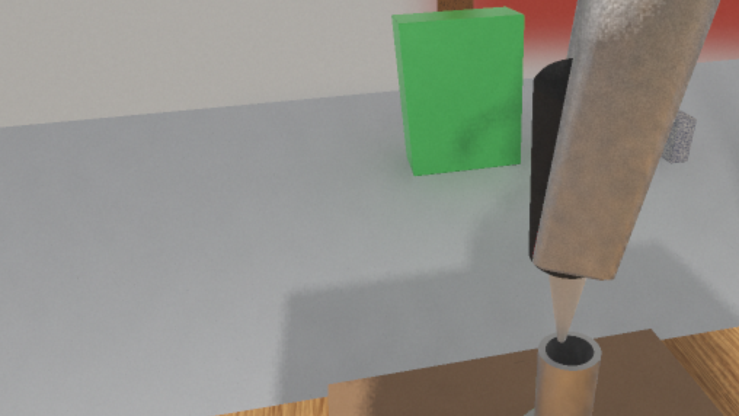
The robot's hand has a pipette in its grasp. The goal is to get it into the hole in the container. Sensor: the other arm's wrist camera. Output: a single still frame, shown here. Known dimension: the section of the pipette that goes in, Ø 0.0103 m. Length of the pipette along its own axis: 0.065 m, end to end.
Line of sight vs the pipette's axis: 44 degrees
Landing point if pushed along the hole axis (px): (561, 340)
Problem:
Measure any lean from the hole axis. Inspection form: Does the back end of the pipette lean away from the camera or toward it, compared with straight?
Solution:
The back end leans 8° toward the camera.
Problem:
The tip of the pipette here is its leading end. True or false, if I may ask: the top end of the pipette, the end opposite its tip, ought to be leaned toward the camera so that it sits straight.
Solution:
False
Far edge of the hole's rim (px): (570, 335)
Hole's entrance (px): (569, 350)
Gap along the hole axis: 0.3 mm
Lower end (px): (561, 339)
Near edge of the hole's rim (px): (568, 365)
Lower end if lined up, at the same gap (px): (569, 349)
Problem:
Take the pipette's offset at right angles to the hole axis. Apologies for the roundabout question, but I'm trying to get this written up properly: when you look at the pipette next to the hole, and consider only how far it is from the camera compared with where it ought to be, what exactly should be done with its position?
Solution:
Move it closer to the camera
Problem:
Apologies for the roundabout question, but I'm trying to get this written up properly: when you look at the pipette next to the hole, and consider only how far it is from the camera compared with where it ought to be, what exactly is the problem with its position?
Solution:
It's too far from the camera
